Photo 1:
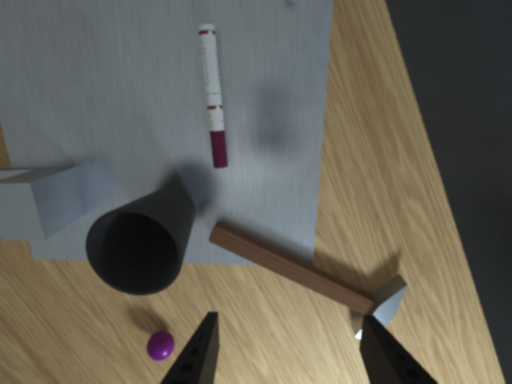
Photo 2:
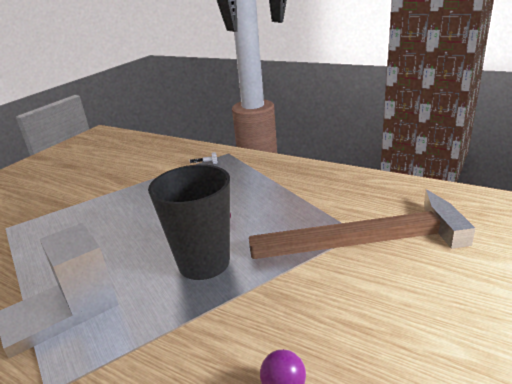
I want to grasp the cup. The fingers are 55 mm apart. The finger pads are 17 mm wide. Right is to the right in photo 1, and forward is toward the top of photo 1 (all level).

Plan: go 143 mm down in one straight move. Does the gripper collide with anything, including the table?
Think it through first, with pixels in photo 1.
Path of the gripper's tip: (289, 330) to (276, 205)
Height above the table: 235 mm to 92 mm
Nothing is in the way.
Answer: No.
